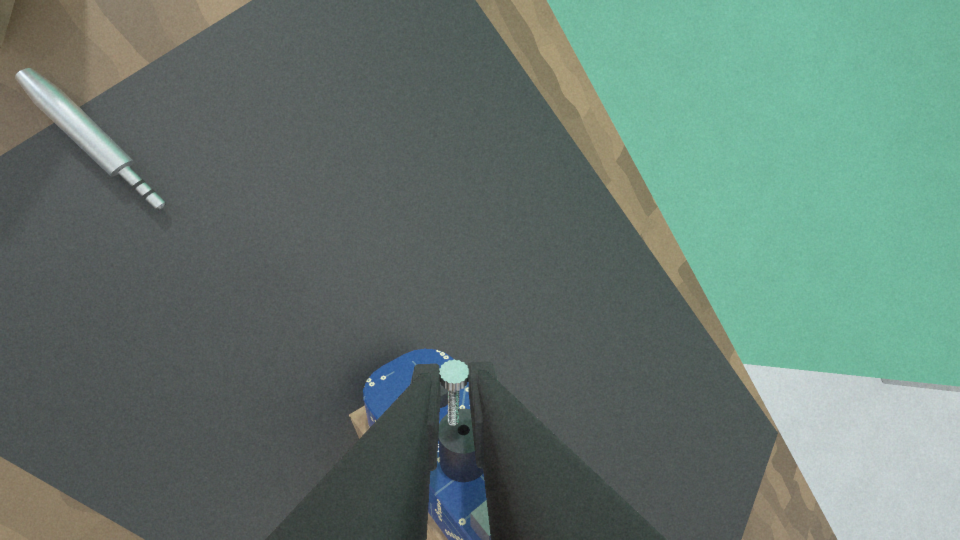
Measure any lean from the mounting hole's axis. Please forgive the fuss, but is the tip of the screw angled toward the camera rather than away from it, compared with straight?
No
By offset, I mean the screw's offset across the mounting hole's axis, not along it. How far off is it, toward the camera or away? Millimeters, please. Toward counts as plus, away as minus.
-1 mm
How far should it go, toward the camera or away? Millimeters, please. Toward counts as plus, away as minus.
+1 mm
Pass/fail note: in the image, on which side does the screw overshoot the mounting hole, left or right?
Left
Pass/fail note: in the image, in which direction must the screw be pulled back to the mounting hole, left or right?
Right
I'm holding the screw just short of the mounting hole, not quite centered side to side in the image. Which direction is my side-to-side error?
Leftward.
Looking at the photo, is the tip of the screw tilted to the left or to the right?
To the left.
